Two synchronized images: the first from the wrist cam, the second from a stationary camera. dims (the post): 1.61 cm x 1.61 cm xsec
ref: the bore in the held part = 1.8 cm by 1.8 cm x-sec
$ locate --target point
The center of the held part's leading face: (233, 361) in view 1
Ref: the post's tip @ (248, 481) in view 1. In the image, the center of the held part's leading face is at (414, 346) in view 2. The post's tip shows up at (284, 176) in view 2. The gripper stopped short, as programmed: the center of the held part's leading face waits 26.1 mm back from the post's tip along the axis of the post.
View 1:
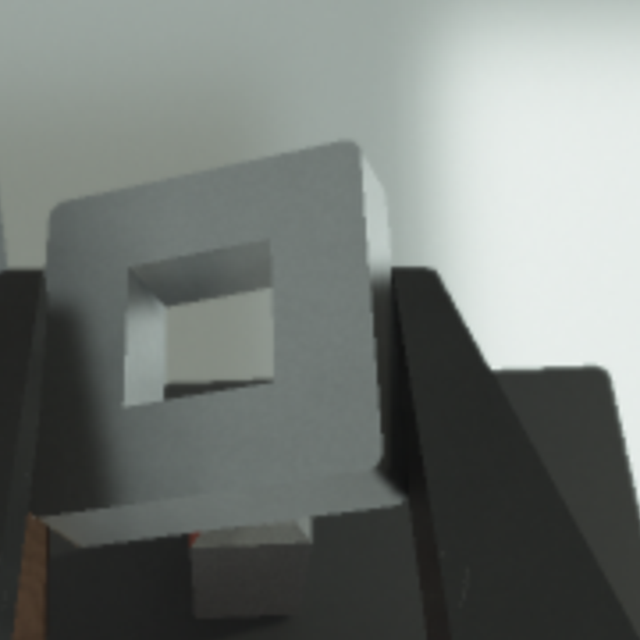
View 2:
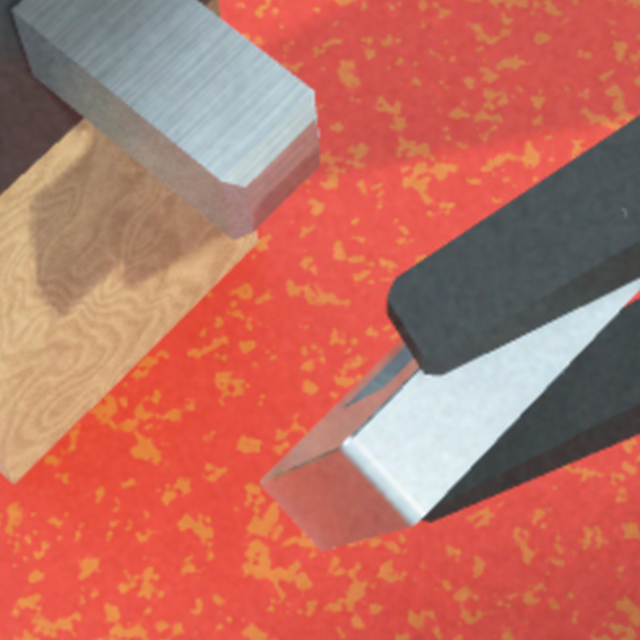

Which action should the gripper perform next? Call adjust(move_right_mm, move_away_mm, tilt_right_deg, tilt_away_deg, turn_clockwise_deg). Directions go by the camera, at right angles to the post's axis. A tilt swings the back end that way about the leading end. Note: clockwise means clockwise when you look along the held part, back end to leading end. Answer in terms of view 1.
adjust(2.3, -5.5, 21, 0, -2)
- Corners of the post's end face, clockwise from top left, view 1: (200, 439), (290, 435), (297, 524), (203, 528)
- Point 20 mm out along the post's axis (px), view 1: (250, 424)
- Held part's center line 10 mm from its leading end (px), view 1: (202, 326)
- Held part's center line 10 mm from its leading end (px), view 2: (473, 409)
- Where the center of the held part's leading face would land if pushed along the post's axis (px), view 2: (253, 214)
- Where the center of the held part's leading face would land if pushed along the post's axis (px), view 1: (232, 441)
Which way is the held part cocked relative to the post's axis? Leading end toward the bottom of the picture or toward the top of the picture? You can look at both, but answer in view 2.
Up
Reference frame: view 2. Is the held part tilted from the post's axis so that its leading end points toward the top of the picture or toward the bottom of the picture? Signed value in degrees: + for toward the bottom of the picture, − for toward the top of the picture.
-8
